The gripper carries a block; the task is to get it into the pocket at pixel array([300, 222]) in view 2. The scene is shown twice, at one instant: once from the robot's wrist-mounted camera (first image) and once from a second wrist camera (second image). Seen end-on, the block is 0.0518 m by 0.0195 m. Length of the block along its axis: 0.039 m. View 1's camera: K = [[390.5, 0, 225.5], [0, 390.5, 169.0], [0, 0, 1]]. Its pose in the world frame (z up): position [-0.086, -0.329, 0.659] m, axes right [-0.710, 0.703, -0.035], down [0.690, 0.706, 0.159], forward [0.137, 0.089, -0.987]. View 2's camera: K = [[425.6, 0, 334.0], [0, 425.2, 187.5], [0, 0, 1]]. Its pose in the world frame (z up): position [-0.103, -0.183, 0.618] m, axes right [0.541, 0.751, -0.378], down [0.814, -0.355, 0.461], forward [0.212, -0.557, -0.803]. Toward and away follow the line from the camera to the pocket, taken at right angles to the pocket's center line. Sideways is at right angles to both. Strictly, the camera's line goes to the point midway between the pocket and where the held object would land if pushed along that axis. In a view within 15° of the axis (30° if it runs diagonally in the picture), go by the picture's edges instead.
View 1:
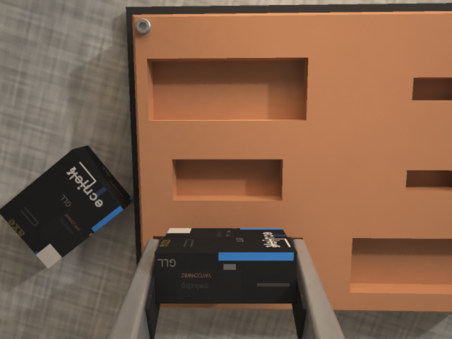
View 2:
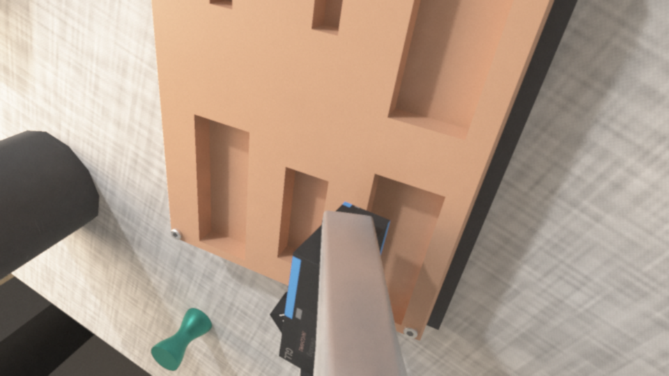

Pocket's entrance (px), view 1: [227, 180]
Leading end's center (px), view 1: [226, 248]
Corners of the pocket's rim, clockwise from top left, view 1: [172, 159], [282, 159], [282, 201], [173, 200]
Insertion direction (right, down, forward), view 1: [0.03, -0.16, 0.99]
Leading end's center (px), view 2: [355, 261]
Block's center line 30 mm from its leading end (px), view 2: [321, 305]
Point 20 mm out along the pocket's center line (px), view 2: [279, 248]
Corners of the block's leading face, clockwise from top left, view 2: [345, 201], [390, 219], [364, 314], [325, 295]
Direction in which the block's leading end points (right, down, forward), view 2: [0.45, -0.40, 0.80]
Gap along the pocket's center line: 10.2 mm
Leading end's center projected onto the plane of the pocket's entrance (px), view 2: [363, 247]
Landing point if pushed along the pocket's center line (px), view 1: [226, 241]
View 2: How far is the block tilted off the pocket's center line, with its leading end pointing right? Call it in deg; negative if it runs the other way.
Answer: 5
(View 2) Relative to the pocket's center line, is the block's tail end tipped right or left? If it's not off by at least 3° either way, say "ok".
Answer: Left
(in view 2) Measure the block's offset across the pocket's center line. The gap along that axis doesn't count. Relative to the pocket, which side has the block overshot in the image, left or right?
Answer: Right
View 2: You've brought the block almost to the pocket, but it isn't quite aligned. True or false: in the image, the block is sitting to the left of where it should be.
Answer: False
